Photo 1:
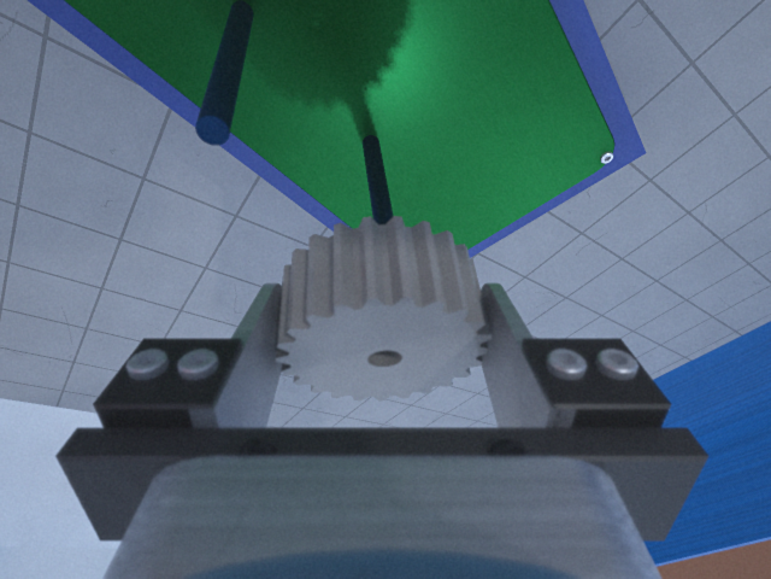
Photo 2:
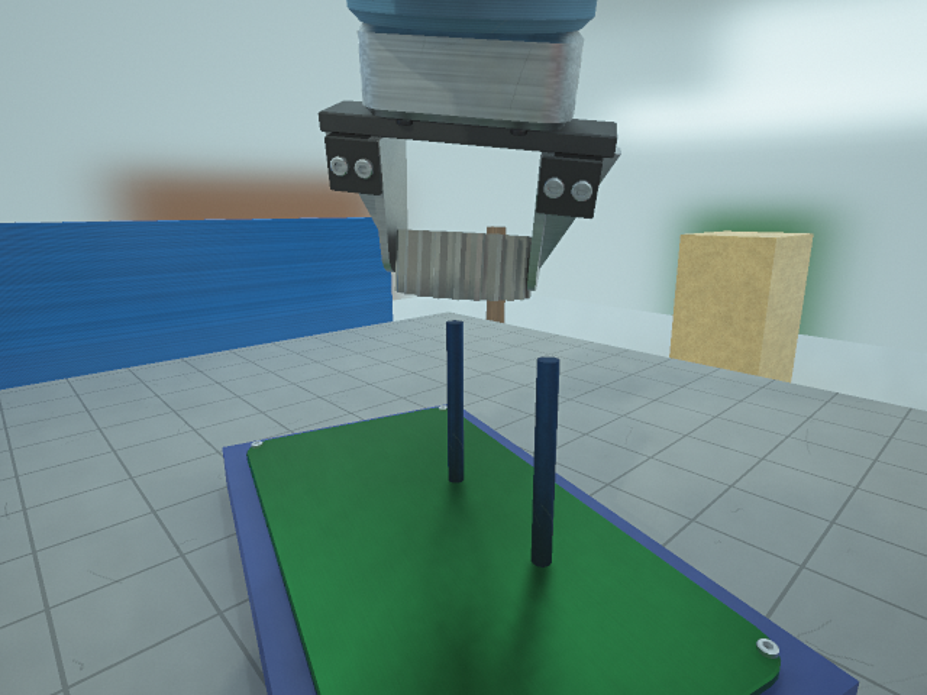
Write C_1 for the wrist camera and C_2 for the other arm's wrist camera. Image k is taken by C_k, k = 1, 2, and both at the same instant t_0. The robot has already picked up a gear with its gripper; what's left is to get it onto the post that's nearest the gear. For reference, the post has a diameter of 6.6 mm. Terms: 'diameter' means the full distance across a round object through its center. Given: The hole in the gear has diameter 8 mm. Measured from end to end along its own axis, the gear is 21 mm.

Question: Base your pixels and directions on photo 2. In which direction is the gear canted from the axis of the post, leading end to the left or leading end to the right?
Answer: left
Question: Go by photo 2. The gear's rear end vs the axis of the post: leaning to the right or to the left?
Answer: right
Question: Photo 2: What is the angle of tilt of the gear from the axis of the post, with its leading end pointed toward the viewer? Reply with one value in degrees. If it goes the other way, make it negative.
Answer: 4
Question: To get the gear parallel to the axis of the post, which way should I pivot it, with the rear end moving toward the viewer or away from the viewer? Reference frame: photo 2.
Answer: toward
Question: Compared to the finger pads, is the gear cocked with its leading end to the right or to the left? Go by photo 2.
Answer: right
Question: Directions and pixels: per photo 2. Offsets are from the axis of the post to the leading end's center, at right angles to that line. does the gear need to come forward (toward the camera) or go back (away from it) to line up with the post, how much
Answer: back, 9.0 mm
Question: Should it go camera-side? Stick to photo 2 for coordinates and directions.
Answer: No.
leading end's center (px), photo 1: (379, 284)
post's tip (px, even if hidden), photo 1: (391, 269)
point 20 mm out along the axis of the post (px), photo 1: (401, 325)
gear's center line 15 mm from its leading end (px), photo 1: (383, 335)
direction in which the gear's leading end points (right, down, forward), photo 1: [-0.07, -0.81, 0.59]
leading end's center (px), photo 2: (462, 293)
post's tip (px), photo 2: (454, 322)
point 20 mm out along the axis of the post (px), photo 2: (454, 269)
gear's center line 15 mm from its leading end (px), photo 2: (465, 251)
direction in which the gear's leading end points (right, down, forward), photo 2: [-0.05, 0.98, 0.17]
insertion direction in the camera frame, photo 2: [0.00, 0.97, 0.24]
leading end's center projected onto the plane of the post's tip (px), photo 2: (463, 327)
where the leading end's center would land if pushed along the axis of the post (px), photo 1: (374, 250)
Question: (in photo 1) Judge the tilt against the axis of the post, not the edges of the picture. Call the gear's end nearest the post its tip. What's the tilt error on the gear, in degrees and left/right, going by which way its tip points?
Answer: 3° right
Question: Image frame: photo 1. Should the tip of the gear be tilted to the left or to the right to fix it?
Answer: The tip should be tilted to the left.
